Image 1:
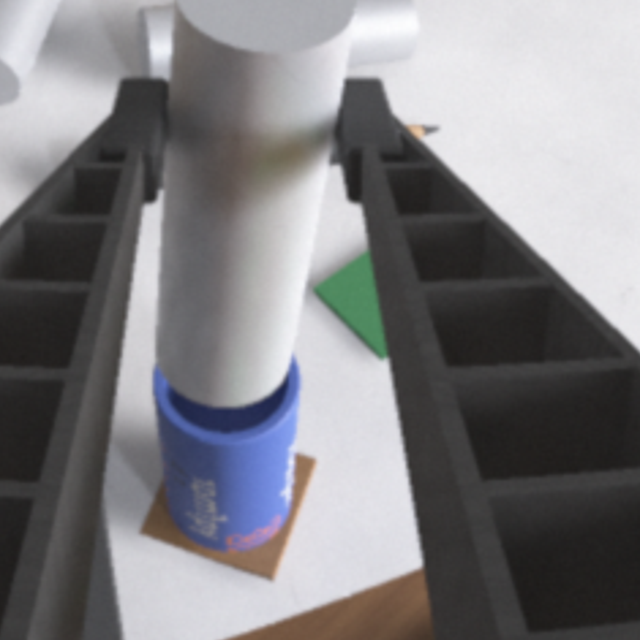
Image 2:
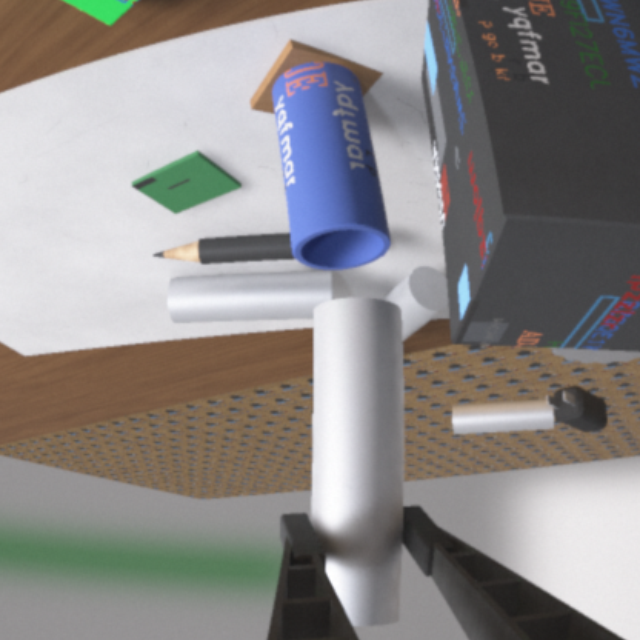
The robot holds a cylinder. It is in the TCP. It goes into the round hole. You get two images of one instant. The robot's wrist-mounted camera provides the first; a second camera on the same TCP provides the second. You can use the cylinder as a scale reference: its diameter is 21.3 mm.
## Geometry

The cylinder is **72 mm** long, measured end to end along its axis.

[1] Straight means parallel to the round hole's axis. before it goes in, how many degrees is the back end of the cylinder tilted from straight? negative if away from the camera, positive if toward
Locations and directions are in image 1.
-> -5°

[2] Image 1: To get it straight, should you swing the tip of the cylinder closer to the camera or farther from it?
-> farther

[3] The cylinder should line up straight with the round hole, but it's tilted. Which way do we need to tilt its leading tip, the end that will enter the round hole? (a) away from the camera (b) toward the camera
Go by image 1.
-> a

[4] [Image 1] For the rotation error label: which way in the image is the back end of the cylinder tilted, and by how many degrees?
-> Right, 5°

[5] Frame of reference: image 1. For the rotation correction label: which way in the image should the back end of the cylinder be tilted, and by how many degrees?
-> Left, 5°

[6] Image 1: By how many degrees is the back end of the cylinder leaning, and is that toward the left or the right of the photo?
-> 5°, toward the right.

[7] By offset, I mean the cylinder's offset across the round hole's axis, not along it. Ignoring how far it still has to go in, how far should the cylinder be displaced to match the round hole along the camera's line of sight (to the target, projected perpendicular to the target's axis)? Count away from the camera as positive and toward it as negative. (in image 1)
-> +6 mm

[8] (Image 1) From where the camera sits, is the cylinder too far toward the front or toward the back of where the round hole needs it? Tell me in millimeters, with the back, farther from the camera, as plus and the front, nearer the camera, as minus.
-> -6 mm
